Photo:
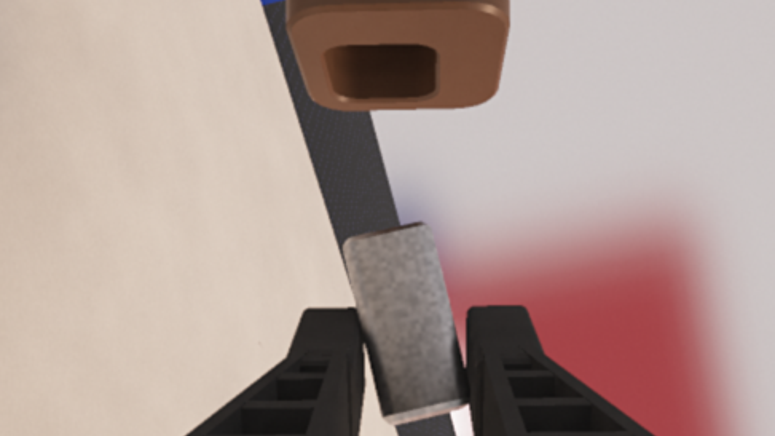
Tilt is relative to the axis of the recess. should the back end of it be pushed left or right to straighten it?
left
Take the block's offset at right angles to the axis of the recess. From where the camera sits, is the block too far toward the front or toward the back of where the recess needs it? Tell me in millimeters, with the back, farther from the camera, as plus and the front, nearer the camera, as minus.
-3 mm
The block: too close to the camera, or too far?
Too close
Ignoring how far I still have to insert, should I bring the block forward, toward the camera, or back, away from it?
I should bring it back.
